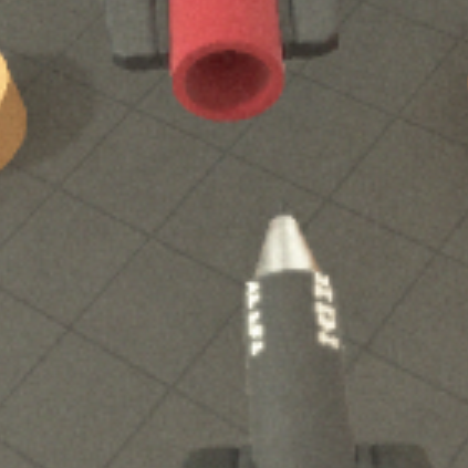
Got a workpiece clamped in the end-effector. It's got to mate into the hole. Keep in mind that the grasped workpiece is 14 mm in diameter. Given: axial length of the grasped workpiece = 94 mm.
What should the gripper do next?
Move the workpiece 7 mm to the left and 2 mm toward the viewer. Then push it straight in.
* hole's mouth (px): [228, 83]
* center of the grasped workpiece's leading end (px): [280, 202]
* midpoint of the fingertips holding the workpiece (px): [305, 455]
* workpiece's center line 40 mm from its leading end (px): [301, 435]
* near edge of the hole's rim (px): [225, 50]
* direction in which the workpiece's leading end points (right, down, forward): [-0.07, -0.89, 0.46]
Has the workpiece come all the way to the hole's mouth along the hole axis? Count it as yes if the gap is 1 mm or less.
no
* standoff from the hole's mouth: 23 mm
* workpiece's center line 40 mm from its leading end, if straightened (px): [301, 435]
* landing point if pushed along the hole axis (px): [270, 87]
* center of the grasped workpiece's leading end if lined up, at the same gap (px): [236, 198]
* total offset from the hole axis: 7 mm
